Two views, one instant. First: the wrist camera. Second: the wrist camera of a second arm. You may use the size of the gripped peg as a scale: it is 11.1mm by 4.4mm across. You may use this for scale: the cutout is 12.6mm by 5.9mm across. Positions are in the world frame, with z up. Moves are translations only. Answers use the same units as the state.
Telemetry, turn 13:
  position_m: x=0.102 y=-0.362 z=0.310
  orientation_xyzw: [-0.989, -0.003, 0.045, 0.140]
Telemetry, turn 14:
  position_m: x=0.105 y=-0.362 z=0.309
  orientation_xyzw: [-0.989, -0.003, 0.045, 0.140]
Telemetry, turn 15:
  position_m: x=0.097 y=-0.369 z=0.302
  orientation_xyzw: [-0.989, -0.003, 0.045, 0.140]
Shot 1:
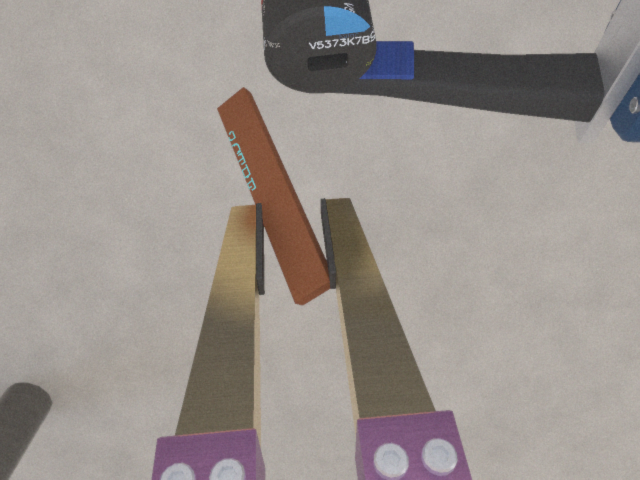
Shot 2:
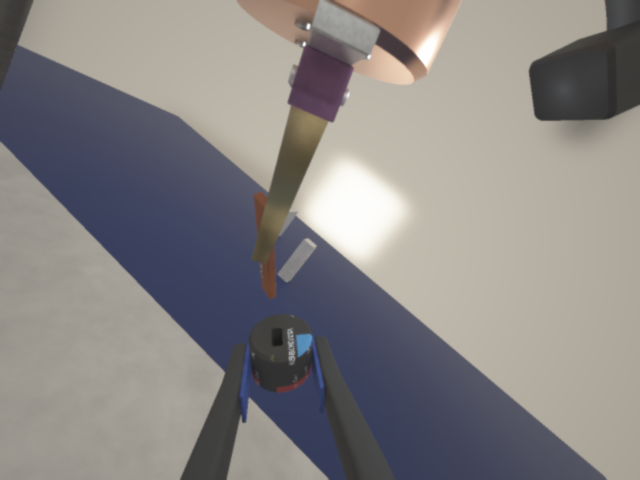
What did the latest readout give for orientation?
[-0.989, -0.003, 0.045, 0.140]
